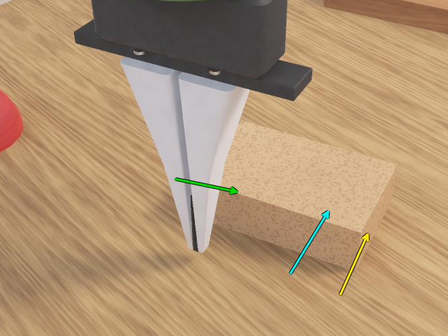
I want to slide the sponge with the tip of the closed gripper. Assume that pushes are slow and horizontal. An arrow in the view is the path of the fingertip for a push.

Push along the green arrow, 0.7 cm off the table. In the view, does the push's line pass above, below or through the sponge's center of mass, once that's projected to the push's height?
Through it

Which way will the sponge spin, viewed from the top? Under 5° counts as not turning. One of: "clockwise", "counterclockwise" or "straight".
straight
